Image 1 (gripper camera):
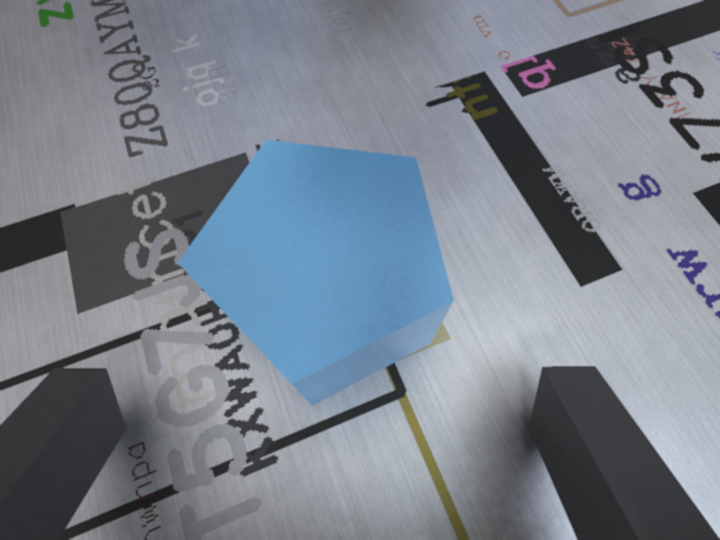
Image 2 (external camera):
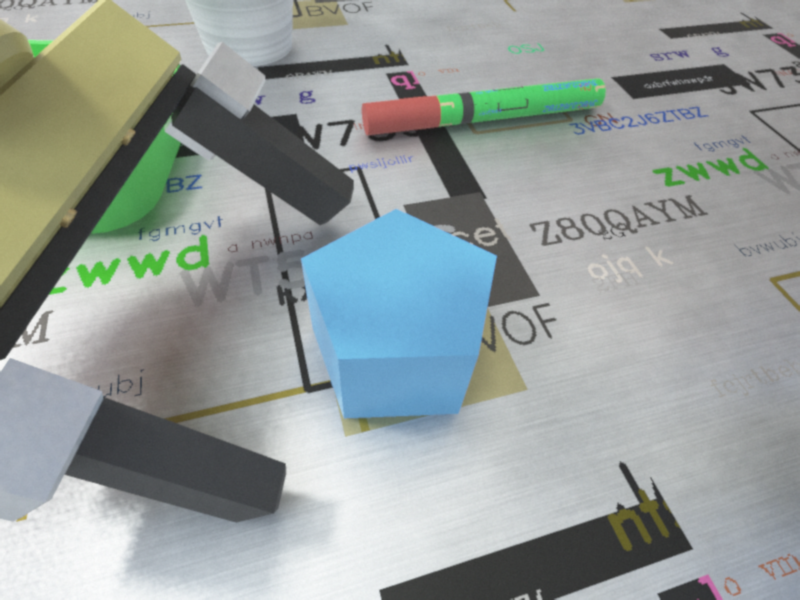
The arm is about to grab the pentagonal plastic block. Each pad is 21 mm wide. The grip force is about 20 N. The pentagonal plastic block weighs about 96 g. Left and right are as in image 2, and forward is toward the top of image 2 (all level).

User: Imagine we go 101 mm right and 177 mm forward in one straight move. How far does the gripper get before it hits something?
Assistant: About 28 mm
